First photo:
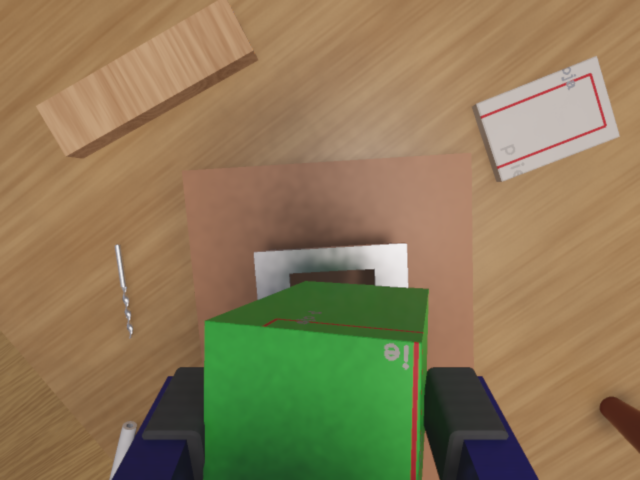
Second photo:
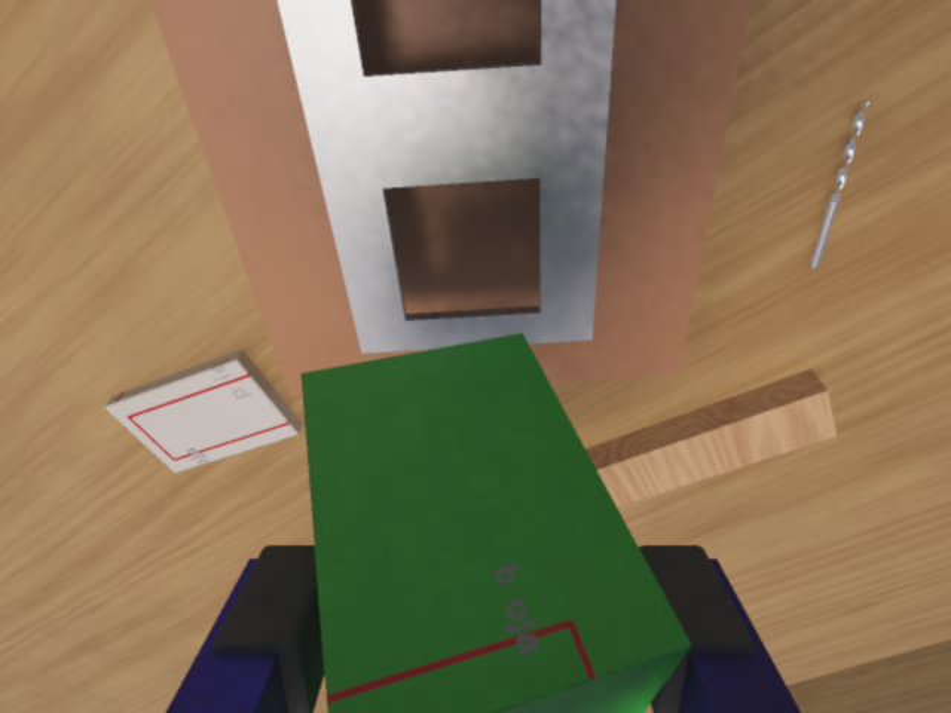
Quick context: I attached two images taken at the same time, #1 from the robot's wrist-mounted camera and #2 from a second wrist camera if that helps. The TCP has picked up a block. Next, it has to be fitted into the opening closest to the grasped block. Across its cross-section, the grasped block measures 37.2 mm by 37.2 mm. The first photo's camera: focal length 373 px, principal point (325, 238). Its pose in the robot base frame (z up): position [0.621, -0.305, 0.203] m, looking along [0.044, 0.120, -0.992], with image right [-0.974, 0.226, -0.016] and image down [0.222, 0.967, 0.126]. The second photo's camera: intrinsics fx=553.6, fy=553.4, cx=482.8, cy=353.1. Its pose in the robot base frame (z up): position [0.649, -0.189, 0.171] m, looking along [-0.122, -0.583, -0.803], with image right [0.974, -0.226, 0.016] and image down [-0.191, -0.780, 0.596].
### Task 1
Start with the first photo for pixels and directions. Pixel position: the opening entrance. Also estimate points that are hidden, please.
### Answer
(334, 312)

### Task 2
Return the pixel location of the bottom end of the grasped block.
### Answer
(363, 346)

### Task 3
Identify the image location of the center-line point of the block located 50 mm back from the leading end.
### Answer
(308, 433)

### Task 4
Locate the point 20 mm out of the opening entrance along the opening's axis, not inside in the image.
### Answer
(334, 329)

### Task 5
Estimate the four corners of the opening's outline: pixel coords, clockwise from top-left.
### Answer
(288, 273), (374, 268), (378, 350), (295, 355)

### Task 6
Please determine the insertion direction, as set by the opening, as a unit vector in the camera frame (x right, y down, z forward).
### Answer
[0.02, -0.13, 0.99]

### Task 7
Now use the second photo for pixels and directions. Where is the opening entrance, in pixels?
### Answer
(467, 255)

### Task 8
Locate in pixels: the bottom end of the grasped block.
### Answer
(422, 424)

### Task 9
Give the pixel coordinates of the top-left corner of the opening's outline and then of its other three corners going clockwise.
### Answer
(382, 188), (541, 177), (540, 312), (405, 321)

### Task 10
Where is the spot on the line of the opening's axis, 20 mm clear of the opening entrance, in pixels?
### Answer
(466, 294)

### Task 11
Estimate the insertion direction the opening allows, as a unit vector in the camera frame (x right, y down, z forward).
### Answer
[-0.02, -0.60, 0.80]

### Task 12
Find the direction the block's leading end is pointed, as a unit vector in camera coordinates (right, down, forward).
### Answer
[-0.29, -0.65, 0.71]

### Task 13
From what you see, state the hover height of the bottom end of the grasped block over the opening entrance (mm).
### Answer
54 mm

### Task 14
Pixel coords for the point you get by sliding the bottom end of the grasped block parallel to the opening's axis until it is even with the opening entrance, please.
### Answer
(437, 282)

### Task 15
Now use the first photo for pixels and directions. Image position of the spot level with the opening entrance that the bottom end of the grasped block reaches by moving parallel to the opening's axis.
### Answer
(352, 295)

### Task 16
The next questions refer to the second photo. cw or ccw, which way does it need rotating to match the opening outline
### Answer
ccw

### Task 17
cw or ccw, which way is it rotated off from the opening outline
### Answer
cw

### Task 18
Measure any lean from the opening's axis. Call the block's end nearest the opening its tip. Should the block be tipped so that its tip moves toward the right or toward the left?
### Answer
Its tip should move toward the right.

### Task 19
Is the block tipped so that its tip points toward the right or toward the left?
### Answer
Its tip points toward the left.

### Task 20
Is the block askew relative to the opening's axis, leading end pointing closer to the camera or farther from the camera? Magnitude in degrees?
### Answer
closer, 4.5°

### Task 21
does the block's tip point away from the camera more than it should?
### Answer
no

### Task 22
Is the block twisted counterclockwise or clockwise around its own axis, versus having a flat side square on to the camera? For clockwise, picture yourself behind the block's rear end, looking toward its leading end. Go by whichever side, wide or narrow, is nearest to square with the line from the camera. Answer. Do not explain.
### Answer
clockwise

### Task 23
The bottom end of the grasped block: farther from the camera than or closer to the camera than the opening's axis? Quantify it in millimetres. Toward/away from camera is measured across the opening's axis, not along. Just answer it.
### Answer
farther, 9 mm

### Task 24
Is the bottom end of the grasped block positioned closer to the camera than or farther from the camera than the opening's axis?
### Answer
farther

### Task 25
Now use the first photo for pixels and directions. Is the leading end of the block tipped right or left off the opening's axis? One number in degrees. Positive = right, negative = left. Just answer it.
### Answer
15.0

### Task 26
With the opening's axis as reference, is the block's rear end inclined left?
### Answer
yes
